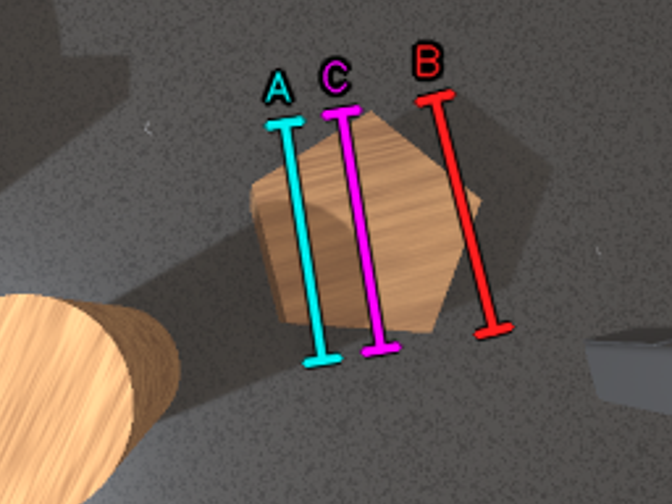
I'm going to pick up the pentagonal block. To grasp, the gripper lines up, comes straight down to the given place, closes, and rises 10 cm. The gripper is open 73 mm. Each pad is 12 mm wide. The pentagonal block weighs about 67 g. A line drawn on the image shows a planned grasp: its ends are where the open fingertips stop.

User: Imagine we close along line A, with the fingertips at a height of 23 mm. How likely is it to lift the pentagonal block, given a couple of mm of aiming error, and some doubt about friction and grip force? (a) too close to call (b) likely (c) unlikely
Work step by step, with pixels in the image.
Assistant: Open fingertips: (284, 123) and (322, 360)
Way in: clear.
The fingers overlap it by 18 mm from their tips.
Width at the pads: 50 mm
Once gripped, the pads press on it about 20° from head-on.
Weight: about 67 g
Center of mass: (353, 237), 16 mm horizontally from the middle of where it's gripped
The pads can hold that.
Answer: b
